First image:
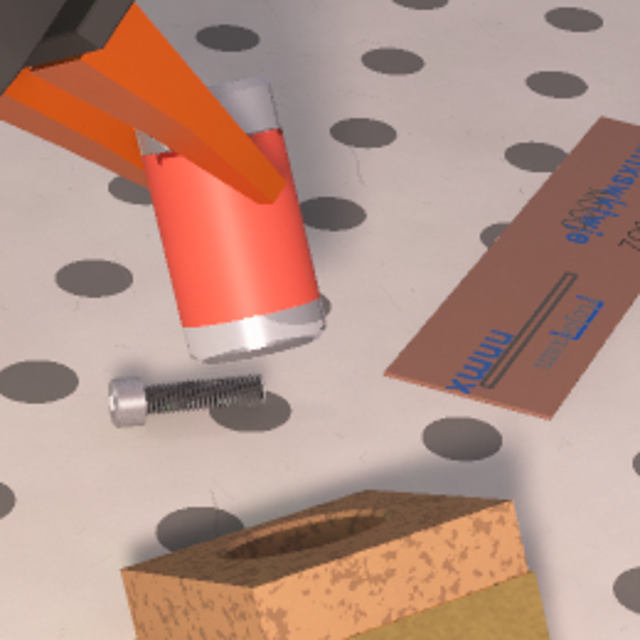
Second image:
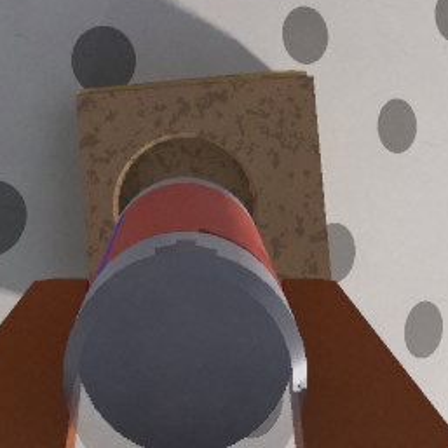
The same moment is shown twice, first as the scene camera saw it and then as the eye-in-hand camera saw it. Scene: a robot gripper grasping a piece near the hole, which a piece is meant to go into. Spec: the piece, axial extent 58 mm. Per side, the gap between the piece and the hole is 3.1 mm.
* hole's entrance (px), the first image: (303, 533)
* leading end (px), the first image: (260, 349)
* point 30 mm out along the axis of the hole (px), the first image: (272, 402)
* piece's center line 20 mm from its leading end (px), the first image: (239, 260)
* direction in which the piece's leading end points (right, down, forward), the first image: [0.19, 0.97, 0.17]
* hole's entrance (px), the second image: (185, 206)
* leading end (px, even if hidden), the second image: (185, 249)
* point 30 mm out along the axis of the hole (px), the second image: (185, 234)
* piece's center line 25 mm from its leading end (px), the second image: (185, 290)
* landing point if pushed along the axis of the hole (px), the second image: (185, 206)
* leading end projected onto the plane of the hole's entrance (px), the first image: (303, 533)
